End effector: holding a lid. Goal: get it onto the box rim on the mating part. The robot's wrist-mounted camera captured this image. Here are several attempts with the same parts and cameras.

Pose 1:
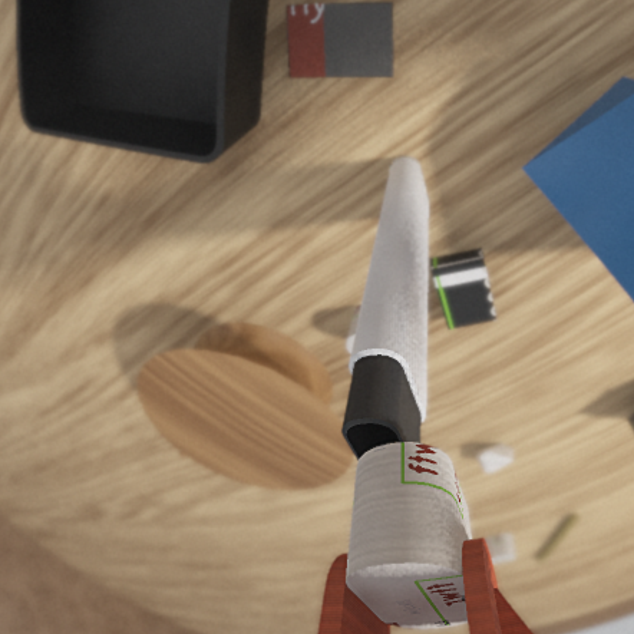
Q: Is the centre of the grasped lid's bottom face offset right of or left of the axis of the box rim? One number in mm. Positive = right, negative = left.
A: 5.8
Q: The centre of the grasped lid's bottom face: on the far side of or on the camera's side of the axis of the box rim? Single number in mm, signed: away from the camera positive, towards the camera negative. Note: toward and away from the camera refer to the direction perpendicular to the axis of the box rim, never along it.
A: 1.5
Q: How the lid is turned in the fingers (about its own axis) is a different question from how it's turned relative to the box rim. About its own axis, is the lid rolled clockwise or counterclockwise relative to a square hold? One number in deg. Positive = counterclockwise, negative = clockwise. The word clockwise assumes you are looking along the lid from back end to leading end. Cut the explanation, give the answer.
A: 0
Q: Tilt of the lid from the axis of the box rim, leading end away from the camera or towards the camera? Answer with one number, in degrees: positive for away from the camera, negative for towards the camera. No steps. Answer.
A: 6
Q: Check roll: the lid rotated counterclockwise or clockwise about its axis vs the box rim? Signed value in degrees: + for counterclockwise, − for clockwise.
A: 0
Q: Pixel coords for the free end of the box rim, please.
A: (382, 457)
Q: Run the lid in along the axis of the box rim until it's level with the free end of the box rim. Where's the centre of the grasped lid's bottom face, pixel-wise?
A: (416, 463)

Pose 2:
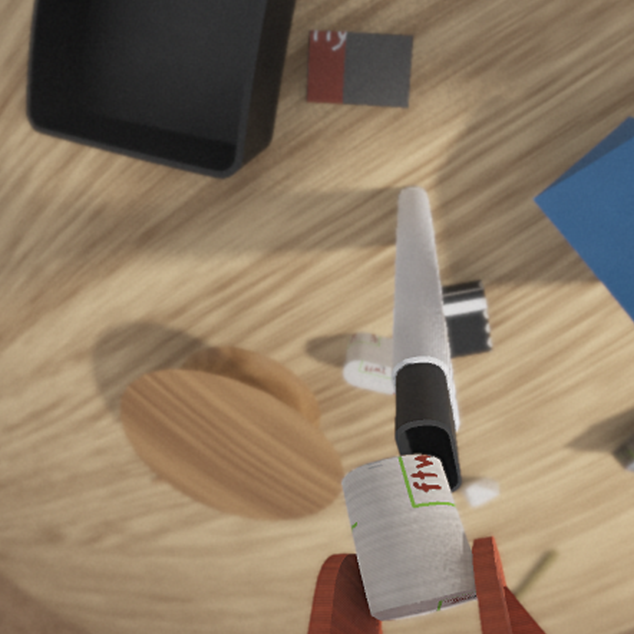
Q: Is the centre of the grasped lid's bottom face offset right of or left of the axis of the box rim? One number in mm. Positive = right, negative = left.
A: -5.8
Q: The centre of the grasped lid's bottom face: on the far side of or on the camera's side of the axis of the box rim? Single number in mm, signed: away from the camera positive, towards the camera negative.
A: -1.5
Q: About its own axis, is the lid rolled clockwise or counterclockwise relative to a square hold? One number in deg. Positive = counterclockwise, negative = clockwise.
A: -12
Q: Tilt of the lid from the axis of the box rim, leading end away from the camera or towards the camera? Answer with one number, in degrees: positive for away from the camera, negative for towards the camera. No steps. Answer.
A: -16
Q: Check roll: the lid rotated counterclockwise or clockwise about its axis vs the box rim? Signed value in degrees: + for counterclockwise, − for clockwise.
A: -6
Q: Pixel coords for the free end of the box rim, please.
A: (430, 462)
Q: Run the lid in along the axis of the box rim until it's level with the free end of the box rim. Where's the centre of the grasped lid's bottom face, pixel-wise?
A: (394, 457)

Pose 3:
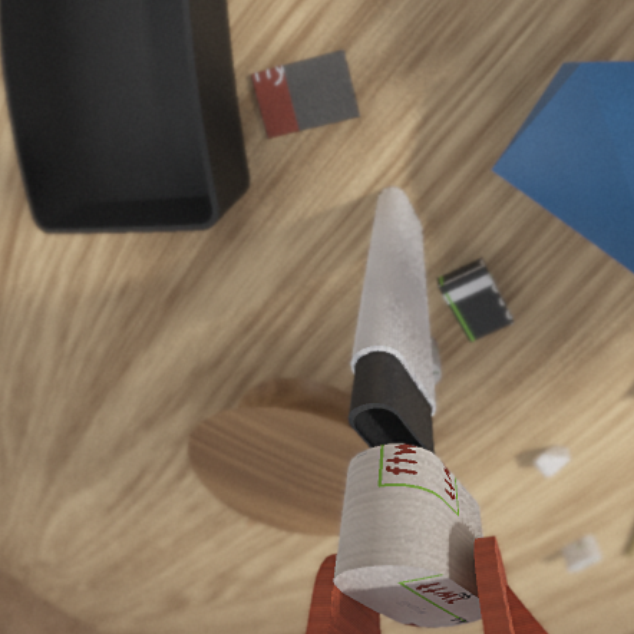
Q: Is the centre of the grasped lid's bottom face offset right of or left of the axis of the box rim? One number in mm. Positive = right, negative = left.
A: 3.9
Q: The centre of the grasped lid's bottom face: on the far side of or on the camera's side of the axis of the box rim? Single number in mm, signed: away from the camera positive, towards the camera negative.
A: -0.3
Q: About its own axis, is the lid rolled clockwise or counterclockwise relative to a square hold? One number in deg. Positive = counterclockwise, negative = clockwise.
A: 14
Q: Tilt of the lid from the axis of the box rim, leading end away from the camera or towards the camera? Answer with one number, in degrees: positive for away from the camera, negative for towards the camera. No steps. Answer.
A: 0
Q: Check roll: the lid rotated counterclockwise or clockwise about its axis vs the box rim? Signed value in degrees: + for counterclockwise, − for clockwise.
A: 1
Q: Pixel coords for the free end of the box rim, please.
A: (393, 443)
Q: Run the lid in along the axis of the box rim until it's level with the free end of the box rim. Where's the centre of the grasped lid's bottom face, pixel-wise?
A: (415, 442)

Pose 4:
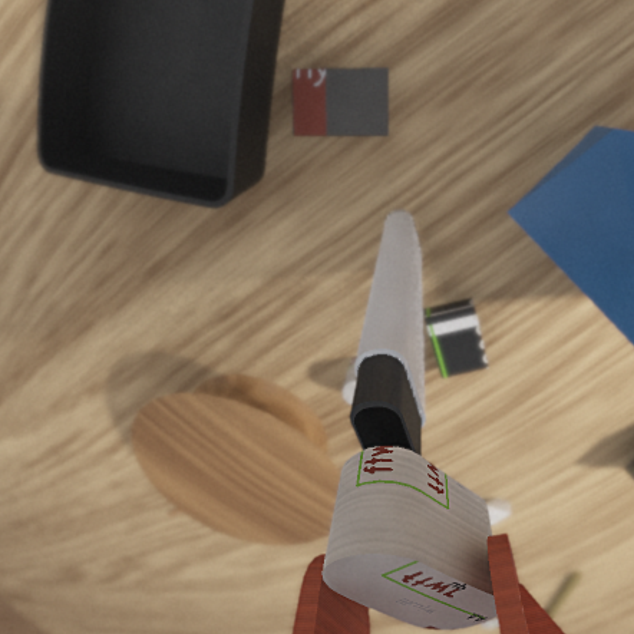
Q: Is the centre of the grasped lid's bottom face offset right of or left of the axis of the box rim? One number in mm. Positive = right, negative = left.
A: 5.4
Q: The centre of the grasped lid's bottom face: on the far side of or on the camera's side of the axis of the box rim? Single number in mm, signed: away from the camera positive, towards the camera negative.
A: 1.9
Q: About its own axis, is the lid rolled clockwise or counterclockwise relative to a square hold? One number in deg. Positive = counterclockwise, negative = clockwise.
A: 29
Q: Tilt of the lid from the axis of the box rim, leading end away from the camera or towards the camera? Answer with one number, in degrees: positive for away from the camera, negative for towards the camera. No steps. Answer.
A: 1
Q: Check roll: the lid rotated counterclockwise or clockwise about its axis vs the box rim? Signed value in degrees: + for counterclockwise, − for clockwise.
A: 29
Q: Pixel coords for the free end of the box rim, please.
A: (387, 446)
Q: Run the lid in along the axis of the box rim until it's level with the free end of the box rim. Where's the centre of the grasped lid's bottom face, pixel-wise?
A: (417, 454)

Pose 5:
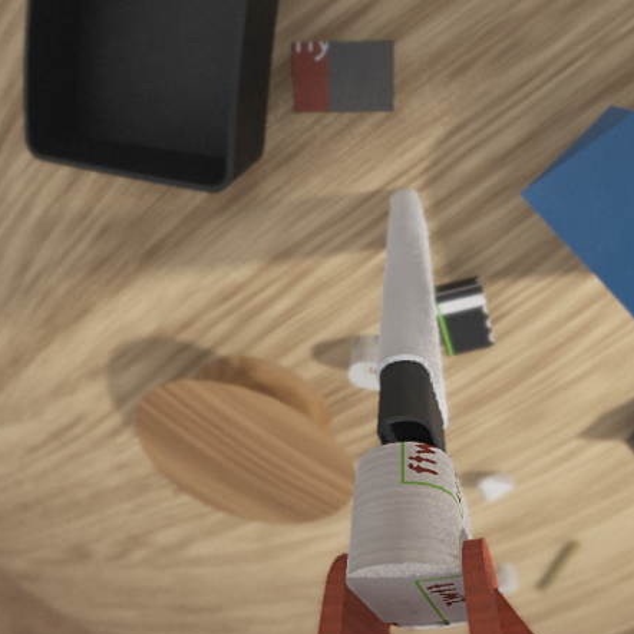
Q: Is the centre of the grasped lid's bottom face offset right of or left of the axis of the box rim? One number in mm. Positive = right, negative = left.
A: 0.0
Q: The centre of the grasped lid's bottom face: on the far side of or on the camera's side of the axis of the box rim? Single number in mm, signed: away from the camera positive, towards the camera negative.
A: 0.0
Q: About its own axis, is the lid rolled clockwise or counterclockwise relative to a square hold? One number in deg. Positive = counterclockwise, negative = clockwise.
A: 0
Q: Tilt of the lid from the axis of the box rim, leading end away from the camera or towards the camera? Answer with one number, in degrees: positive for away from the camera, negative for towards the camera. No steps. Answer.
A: 0
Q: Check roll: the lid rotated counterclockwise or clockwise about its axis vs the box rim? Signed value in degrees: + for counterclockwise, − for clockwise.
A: 0
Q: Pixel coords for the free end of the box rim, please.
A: (414, 456)
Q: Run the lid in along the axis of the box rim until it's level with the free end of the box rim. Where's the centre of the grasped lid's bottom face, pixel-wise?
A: (414, 456)
